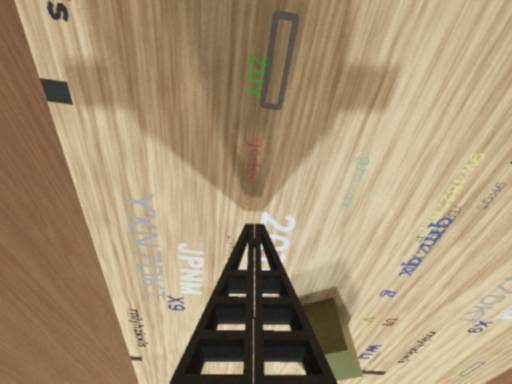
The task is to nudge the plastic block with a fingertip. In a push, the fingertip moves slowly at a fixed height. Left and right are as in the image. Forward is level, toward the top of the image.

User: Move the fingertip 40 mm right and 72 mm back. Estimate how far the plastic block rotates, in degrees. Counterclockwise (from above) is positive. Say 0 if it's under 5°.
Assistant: -24

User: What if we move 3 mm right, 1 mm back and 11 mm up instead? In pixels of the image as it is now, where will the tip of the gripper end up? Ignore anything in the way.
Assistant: (264, 253)

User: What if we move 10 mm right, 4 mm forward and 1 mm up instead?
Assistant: (280, 223)

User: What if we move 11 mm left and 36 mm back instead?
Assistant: (232, 285)
